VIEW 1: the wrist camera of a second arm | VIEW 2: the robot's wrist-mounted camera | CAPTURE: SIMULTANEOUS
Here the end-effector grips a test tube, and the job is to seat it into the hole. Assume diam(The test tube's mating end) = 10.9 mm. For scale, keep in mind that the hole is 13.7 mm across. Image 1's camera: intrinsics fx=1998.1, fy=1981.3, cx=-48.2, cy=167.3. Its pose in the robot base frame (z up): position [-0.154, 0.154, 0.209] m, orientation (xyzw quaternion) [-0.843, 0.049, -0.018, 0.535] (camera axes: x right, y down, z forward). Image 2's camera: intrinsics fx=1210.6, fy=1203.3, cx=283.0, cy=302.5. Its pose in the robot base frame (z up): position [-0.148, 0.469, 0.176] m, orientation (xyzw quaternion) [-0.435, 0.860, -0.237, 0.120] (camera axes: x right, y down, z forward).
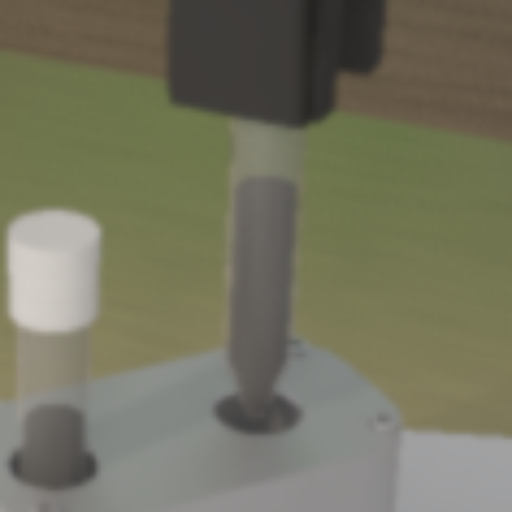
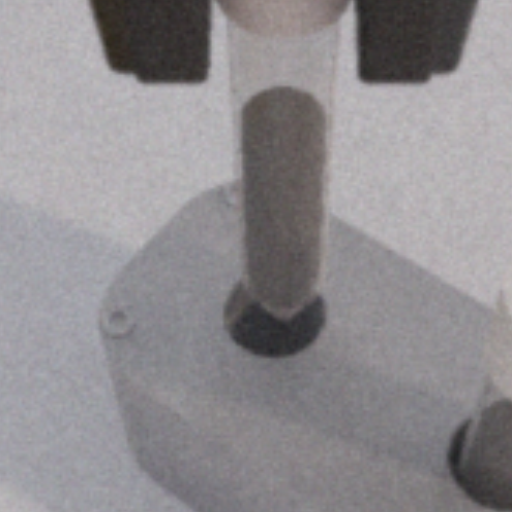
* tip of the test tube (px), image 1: [254, 413]
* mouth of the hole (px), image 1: [257, 410]
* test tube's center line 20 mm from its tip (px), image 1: [260, 305]
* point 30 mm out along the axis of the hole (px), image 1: [266, 246]
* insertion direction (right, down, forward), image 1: [0.02, 0.90, 0.43]
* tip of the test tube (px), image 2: [283, 311]
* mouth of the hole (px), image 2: [274, 311]
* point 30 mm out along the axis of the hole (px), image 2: [272, 178]
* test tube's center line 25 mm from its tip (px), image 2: [283, 203]
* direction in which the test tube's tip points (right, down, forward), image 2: [0.00, 0.51, 0.86]
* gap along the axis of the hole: 0.2 mm
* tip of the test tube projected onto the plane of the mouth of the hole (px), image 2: [283, 311]
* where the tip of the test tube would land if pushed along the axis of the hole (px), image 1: [254, 414]

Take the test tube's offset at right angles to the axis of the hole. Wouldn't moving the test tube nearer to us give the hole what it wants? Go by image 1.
No

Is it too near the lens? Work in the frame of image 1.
Yes
